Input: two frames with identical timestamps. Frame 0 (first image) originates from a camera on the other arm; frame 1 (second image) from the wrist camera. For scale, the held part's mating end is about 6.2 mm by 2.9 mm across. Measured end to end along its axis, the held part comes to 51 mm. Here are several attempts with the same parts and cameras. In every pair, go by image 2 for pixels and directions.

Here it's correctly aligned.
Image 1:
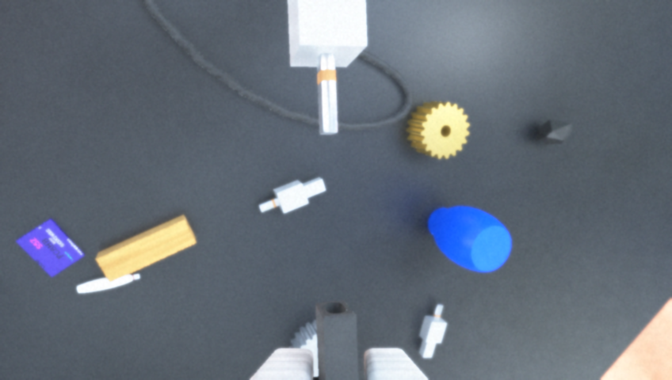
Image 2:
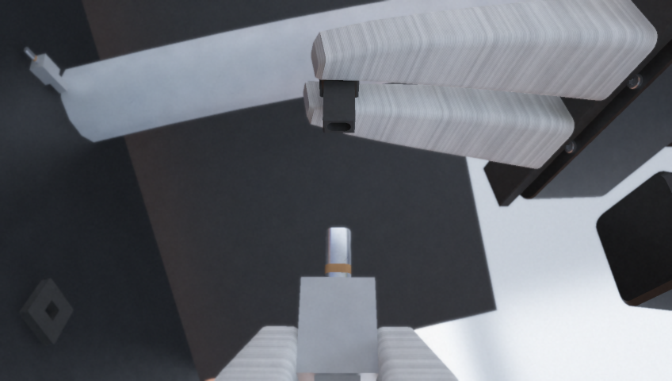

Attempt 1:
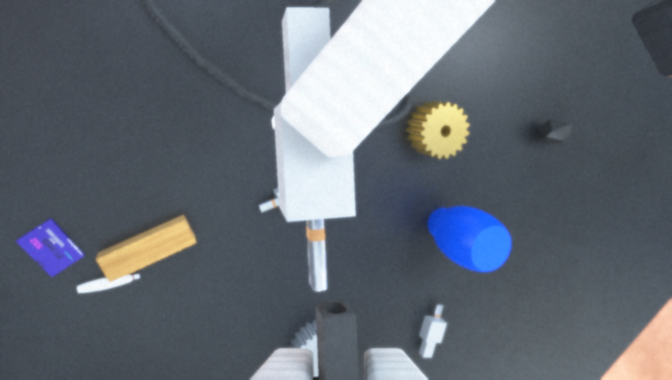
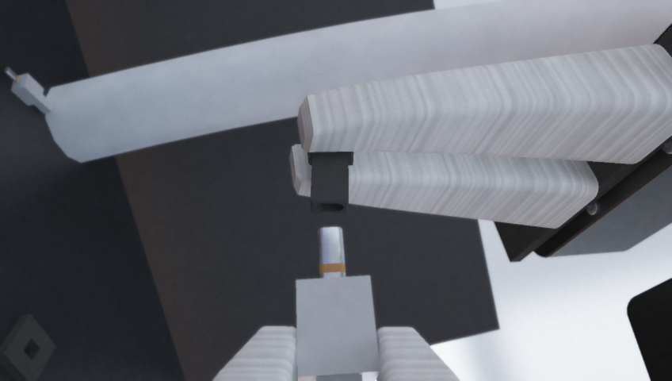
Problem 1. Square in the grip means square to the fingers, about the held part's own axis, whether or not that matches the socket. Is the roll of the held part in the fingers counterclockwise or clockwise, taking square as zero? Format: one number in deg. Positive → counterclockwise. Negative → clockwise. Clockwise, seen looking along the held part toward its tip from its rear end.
0
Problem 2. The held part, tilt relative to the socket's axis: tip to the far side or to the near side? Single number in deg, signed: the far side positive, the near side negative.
-1
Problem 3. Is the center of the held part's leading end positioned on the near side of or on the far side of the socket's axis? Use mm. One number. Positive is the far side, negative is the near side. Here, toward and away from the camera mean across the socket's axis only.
3.1
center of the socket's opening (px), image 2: (329, 207)
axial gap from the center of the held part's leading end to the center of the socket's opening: 4.6 mm

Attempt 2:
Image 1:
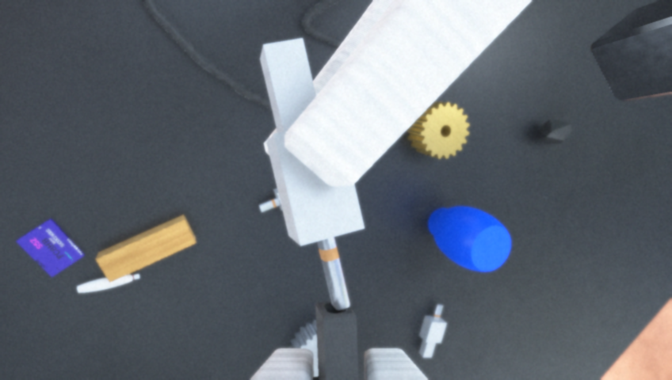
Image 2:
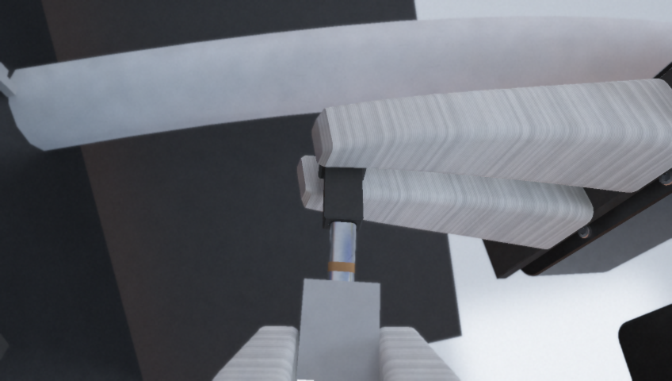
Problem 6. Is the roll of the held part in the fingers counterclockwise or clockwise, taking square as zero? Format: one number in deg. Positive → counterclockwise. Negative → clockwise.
-3
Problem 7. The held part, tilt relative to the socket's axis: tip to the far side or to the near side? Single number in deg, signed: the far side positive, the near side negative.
-11
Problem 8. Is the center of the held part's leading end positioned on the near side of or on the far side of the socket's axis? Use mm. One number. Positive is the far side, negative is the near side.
-1.2
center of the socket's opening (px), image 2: (342, 224)
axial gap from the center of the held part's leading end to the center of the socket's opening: 0.5 mm

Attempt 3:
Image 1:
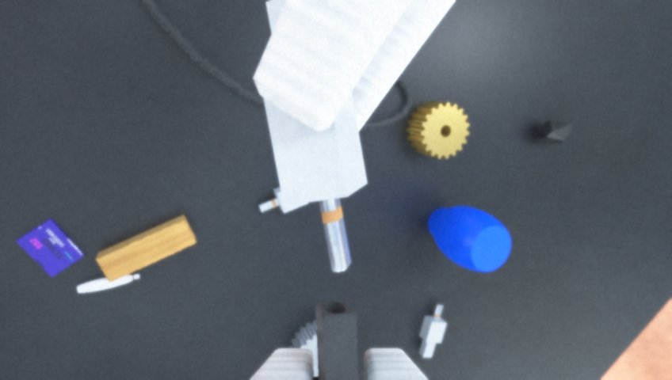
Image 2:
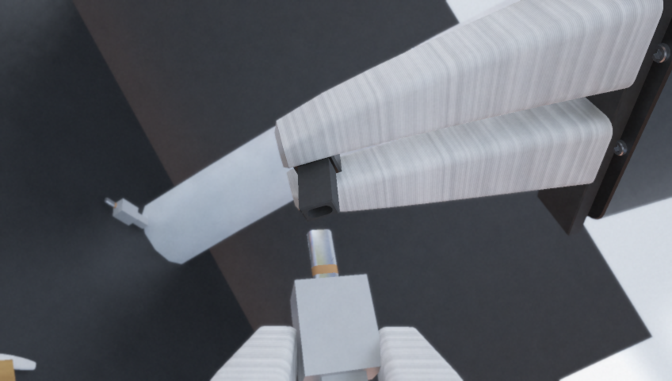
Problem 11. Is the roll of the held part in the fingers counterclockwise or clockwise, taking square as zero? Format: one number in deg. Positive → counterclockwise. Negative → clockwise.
-10
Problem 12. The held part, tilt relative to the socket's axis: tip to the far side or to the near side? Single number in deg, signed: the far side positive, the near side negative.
-7
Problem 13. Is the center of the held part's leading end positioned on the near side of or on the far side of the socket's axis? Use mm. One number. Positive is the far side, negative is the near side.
-1.6
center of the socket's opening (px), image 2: (319, 211)
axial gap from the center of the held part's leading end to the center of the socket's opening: 7.9 mm

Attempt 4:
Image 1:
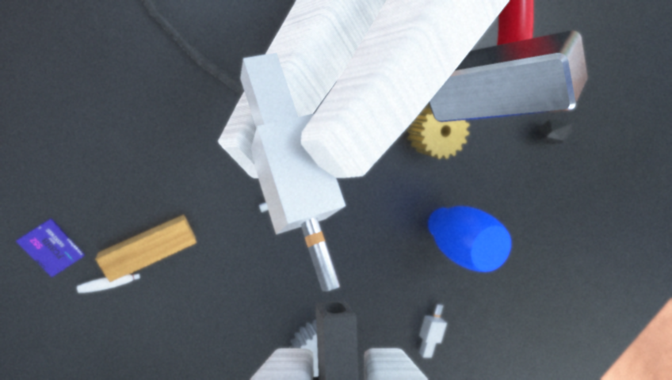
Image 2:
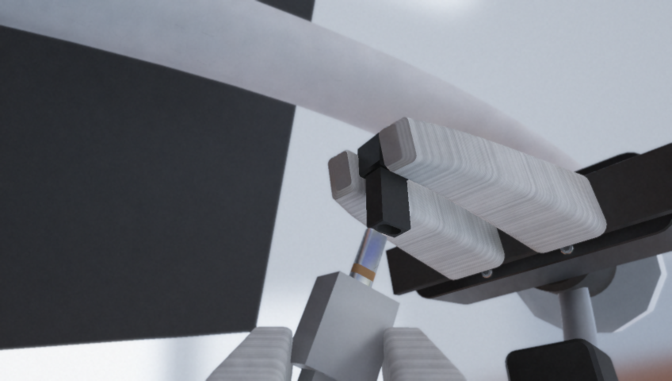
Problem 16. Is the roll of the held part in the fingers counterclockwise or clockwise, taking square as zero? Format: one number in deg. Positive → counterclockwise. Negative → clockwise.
-29
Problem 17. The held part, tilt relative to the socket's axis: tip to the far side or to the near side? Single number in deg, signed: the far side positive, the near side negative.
-2
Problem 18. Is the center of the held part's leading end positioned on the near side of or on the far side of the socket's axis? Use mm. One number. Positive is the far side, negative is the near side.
-3.0
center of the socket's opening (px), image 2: (388, 229)
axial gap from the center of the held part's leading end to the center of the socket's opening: 2.5 mm
